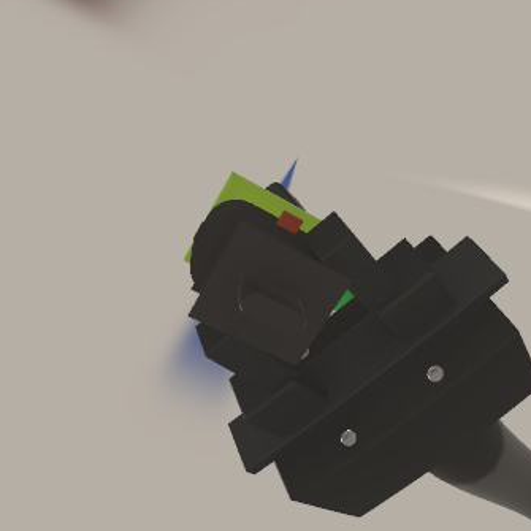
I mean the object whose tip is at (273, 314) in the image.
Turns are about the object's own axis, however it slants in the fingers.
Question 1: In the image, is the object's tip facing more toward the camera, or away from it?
Toward

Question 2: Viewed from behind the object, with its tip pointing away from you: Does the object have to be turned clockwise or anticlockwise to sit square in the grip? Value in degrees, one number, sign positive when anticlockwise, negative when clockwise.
19

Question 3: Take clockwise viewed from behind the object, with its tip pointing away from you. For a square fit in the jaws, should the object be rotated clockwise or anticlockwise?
Anticlockwise

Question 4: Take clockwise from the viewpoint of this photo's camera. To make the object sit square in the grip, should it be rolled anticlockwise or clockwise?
Clockwise

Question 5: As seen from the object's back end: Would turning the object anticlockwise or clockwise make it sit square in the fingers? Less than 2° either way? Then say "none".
Anticlockwise
